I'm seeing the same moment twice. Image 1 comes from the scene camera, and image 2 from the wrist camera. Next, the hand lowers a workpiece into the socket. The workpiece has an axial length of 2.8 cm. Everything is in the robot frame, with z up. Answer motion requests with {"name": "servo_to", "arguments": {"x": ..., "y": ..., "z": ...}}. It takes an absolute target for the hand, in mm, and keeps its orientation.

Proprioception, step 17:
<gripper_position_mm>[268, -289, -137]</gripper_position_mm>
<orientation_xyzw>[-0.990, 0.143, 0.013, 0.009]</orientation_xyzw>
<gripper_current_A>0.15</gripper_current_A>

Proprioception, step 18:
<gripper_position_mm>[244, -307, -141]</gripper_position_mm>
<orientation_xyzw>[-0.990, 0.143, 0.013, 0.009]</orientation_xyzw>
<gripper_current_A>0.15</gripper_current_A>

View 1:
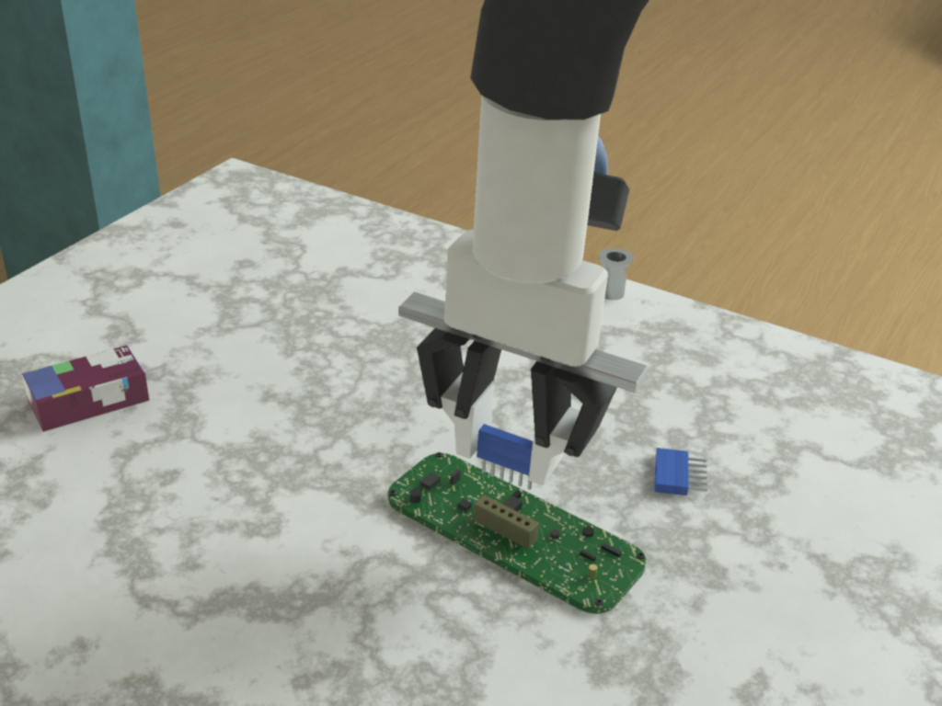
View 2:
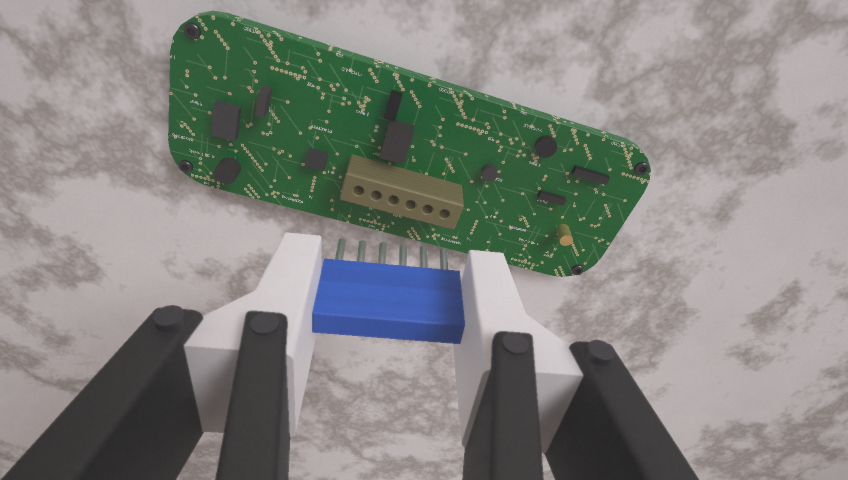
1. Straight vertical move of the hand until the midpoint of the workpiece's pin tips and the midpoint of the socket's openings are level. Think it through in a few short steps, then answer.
Now at [244, -307, -141]
Move by [0, 0, -21]
x: 244 + 0 = 244
y: -307 + 0 = -307
z: -141 - 21 = -162
=> {"name": "servo_to", "arguments": {"x": 244, "y": -307, "z": -162}}

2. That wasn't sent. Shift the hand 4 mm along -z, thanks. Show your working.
Now at [244, -307, -141]
Move by [0, 0, -4]
x: 244 + 0 = 244
y: -307 + 0 = -307
z: -141 - 4 = -145
=> {"name": "servo_to", "arguments": {"x": 244, "y": -307, "z": -145}}

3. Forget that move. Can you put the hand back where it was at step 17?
{"name": "servo_to", "arguments": {"x": 268, "y": -289, "z": -137}}
